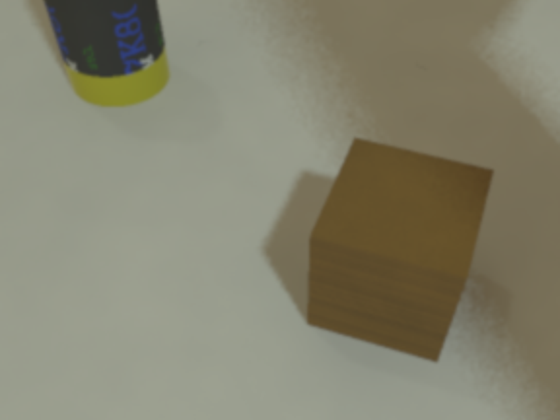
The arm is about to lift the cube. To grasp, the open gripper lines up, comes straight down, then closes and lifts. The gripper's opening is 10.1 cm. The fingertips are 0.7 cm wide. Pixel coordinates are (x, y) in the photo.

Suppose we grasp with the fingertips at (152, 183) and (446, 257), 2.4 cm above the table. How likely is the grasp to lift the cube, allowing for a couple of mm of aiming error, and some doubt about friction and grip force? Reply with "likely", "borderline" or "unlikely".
unlikely
